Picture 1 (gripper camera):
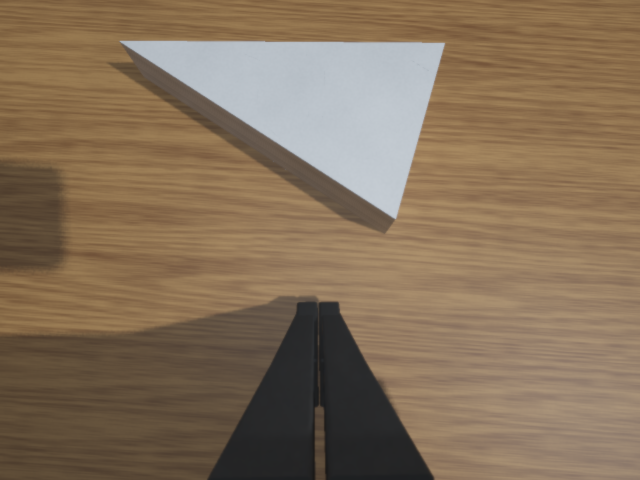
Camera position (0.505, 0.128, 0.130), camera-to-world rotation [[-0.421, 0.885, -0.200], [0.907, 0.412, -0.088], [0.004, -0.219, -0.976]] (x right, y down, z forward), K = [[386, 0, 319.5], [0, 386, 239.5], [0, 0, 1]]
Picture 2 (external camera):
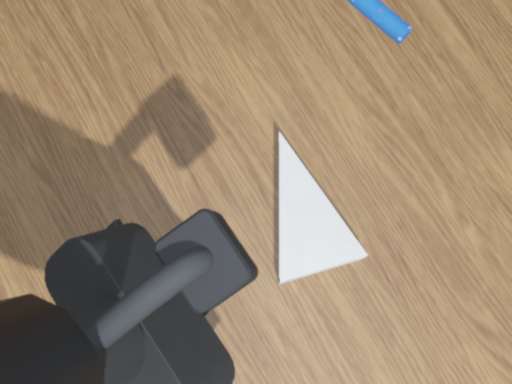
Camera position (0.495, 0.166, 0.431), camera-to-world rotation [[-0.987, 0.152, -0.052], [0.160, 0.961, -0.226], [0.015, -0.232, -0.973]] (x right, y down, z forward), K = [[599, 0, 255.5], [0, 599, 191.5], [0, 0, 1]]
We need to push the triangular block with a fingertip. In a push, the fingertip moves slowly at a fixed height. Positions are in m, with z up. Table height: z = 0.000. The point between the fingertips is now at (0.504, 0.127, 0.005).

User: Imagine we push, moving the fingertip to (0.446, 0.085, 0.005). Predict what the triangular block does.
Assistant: It slides, and turns clockwise by about 15° (seen from above).

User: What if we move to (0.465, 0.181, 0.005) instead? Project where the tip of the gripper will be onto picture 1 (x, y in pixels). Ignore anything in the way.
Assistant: (517, 282)

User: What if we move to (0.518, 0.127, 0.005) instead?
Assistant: (299, 362)
